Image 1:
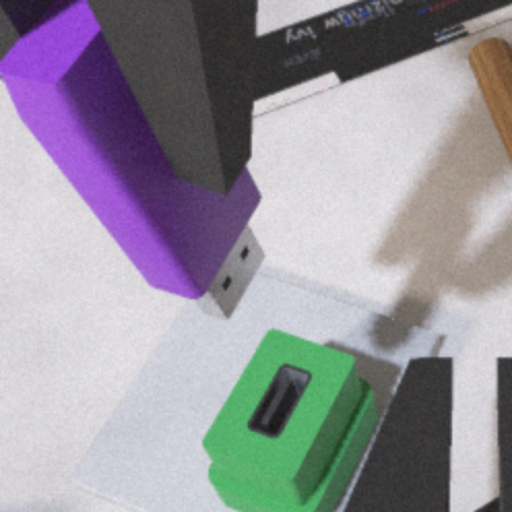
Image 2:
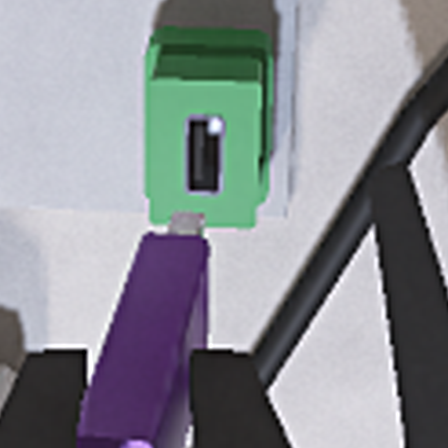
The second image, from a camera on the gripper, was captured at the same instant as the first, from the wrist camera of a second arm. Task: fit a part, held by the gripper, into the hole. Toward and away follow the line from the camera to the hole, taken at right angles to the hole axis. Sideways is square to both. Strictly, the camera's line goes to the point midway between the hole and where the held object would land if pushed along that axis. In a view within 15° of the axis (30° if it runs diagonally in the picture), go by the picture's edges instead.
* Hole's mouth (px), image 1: (280, 400)
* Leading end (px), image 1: (235, 284)
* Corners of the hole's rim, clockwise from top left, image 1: (283, 366), (309, 375), (276, 436), (249, 426)
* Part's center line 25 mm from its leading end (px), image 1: (172, 184)
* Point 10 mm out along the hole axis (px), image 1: (269, 374)
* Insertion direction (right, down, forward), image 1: [0.01, 0.59, 0.81]
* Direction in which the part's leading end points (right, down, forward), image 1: [0.12, 0.56, 0.82]
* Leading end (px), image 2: (188, 249)
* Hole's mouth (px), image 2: (204, 155)
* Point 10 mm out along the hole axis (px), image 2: (201, 179)
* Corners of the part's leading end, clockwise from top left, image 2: (172, 209), (205, 212), (203, 288), (172, 285)
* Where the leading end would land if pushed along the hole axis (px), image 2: (200, 151)
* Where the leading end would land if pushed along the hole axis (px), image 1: (279, 396)
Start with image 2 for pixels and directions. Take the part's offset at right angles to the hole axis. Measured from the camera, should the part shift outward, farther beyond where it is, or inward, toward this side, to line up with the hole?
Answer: Outward
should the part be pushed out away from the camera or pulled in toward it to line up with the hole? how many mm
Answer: pushed out away from the camera, 0.6 mm
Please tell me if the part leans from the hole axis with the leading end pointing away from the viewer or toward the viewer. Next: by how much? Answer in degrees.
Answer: Toward, 4°
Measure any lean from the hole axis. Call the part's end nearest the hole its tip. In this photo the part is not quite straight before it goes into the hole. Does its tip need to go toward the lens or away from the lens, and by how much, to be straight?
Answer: Away from the lens, 4°
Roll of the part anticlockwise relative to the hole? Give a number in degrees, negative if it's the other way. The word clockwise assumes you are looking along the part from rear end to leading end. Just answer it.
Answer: 0
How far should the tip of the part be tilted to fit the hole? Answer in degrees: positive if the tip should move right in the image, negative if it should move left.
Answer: -5°
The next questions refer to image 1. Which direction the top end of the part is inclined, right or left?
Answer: It is inclined to the left.
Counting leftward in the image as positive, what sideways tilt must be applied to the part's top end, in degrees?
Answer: -6°
